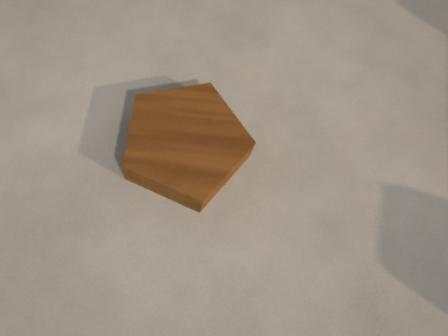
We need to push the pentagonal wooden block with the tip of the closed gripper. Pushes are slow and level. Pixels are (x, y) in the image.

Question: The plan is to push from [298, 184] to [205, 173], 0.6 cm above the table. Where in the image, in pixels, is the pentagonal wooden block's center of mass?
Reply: [184, 142]

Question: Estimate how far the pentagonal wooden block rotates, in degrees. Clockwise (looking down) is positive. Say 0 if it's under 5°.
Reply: 19
